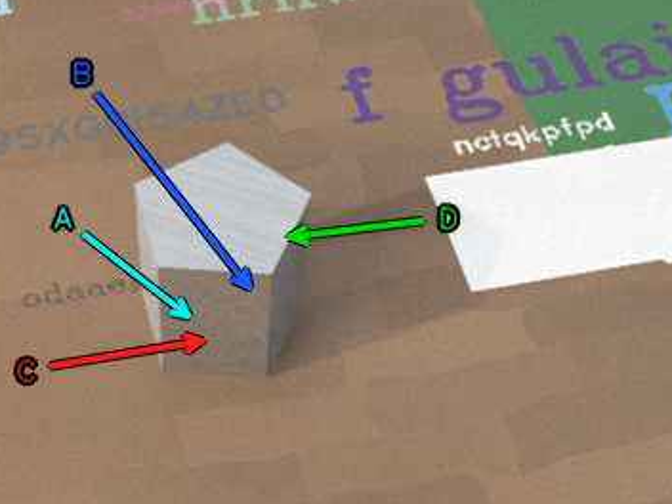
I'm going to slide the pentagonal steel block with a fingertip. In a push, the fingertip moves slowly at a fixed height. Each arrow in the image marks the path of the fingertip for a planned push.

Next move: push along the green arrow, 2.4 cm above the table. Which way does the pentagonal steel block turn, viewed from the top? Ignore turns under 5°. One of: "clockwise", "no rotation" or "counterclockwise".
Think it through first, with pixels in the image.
The push goes from (421, 221) to (290, 237).
In the image, it goes mostly left.
The center of mass is at (220, 266). Projected to the push's height, it's at (220, 247).
The push's line passes through the center of mass.
Pushing left, through the center of mass, slides it with almost no turn.
Answer: no rotation
